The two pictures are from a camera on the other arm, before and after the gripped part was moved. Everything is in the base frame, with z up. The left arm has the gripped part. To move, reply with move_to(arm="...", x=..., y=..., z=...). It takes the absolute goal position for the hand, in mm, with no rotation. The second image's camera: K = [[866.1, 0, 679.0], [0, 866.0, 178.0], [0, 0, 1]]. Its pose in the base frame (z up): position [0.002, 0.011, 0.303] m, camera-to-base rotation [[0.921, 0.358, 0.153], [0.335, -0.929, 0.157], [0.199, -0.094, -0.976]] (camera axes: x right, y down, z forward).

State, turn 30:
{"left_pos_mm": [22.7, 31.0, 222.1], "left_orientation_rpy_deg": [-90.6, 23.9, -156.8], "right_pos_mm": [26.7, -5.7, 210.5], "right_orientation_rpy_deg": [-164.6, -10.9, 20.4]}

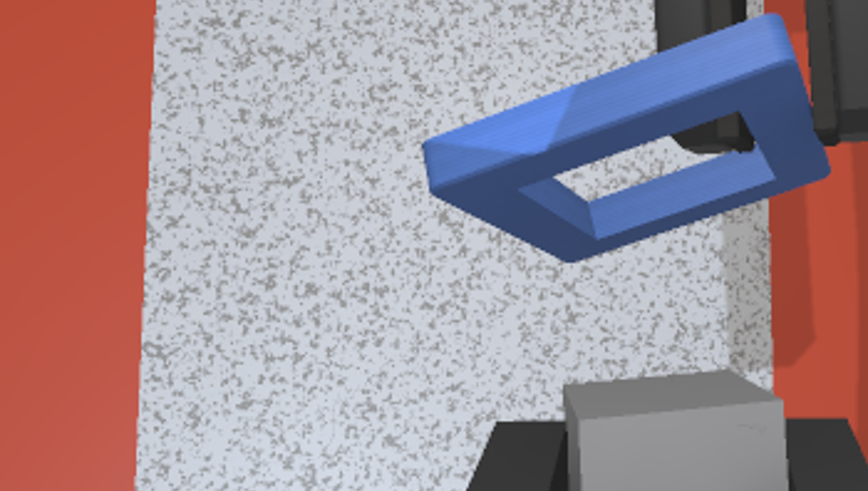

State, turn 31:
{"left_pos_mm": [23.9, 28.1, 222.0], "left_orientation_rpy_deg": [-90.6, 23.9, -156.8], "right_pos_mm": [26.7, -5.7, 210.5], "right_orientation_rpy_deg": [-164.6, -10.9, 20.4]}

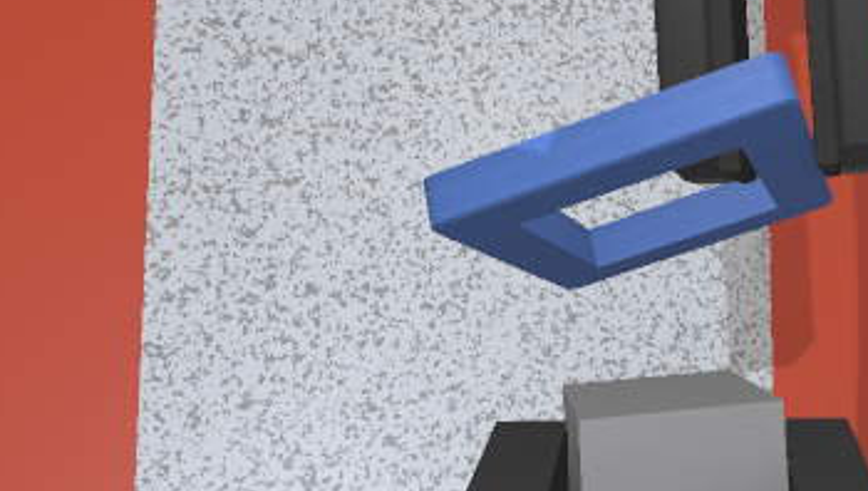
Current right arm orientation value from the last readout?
[-164.6, -10.9, 20.4]

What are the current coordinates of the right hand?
[26.7, -5.7, 210.5]

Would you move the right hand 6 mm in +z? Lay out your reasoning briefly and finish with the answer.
Now at [26.7, -5.7, 210.5]
Move by [0.0, 0.0, 6.0]
x: 26.7 + 0.0 = 26.7
y: -5.7 + 0.0 = -5.7
z: 210.5 + 6.0 = 216.5
So: move_to(arm="right", x=26.7, y=-5.7, z=216.5)

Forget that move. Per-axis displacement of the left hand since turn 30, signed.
[1.2, -2.9, -0.1]
